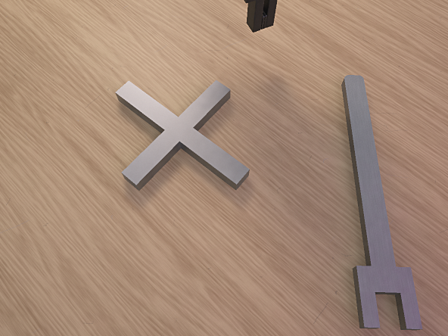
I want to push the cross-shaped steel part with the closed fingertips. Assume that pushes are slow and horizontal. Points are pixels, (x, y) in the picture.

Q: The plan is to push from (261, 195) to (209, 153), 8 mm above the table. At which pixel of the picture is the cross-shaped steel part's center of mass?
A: (179, 132)

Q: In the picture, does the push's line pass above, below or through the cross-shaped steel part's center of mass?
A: Through it

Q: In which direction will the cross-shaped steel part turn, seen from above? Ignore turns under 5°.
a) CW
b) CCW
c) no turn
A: c
